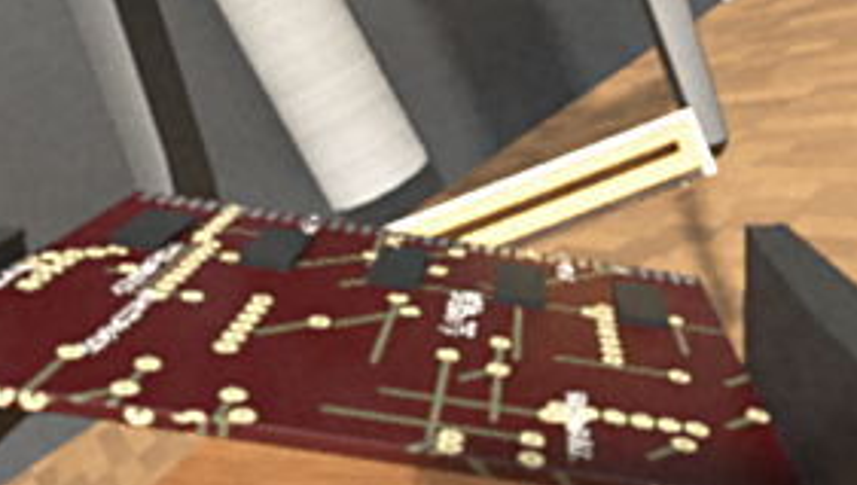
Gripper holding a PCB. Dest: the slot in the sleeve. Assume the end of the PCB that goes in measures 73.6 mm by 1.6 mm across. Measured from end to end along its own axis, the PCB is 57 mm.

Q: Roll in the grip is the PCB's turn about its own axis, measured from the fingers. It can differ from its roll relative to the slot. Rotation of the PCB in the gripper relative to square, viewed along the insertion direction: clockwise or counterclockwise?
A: Clockwise
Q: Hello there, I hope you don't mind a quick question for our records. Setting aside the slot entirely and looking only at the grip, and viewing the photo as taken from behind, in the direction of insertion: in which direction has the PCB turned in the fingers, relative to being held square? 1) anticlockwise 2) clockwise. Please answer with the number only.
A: 2
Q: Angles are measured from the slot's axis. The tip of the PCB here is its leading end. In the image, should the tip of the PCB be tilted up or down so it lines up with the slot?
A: down
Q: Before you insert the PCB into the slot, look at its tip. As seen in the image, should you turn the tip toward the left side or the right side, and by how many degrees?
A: The right side, 5 degrees
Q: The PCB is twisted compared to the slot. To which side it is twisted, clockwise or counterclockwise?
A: Clockwise
